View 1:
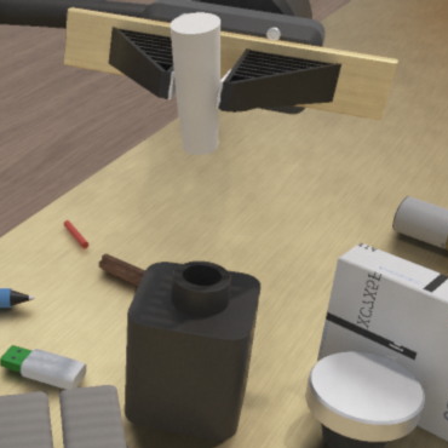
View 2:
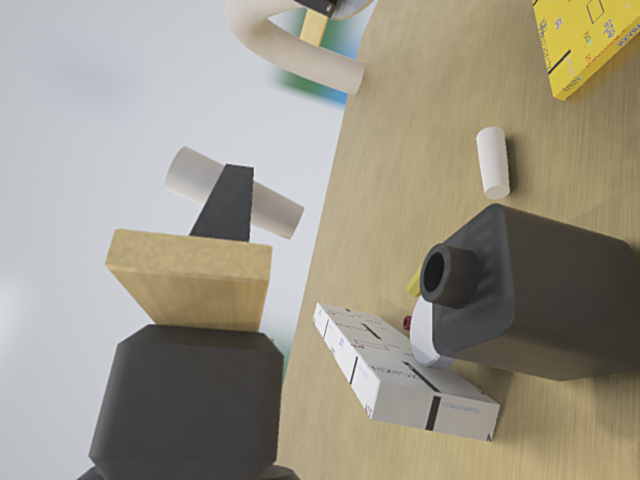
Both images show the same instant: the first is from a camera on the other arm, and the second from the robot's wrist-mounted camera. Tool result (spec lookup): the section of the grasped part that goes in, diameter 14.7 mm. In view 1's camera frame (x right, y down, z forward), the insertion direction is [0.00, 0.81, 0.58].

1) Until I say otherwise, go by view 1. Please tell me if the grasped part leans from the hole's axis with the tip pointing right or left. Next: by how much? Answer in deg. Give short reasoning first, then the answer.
Tip at (200, 145)
30 mm back along its center line: (196, 64)
If it were straight, that would be at (207, 59)
The difference has a component of 9.7 px left
At about 3.09 px/mm, that's 9.7 / 3.09 = 3.1 mm
Its back end leans asin(3.1 / 30) = 6° that way, so its tip points right
Answer: 6° right
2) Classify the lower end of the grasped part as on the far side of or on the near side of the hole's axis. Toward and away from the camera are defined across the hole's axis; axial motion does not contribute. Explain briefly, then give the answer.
View 1: tip at (200, 145), hole at (202, 275)
View 2: tip at (296, 223), hole at (433, 272)
Let g be the gap along the axis, d the offset away from view 1's camera, and s the offset to the right in view 1
s ≈ -4.9 mm
In view 1 it looks 44.9 mm out along the axis: 0.85 g + 0.53 d = 44.9
In view 2 it looks 47.4 mm out along the axis: 0.9 g - 0.26 d + 0.36 s = 47.4
Solving: g = 54.1 mm, d = -2.0 mm
Answer: Near side
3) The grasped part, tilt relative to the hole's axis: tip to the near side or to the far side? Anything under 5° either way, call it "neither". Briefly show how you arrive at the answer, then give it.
Tip at (200, 145)
30 mm back along its center line: (196, 64)
If it were straight, that would be at (207, 59)
The difference has a component of 4.1 px to the near side
At about 0.97 px/mm, that's 4.1 / 0.97 = 4.2 mm
Its back end leans asin(4.2 / 30) = 8° that way, so its tip points to the far side
Answer: Far side
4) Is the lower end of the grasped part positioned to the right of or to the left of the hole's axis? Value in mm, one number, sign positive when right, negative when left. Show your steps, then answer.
Tip at (200, 145), hole at (202, 275)
Gap along the axis ≈ 54.1 mm
Pushed straight in, it lands at (189, 277)
Its miss has a component of 12.6 px left
Scale that way ≈ 2.59 px/mm
Offset = 12.6 / 2.59 = 4.9 mm
Answer: -4.9
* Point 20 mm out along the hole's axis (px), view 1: (206, 230)
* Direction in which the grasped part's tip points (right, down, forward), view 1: [0.12, 0.73, 0.68]
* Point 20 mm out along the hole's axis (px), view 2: (383, 259)
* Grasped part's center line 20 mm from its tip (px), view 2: (243, 198)
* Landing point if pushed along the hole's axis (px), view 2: (439, 260)
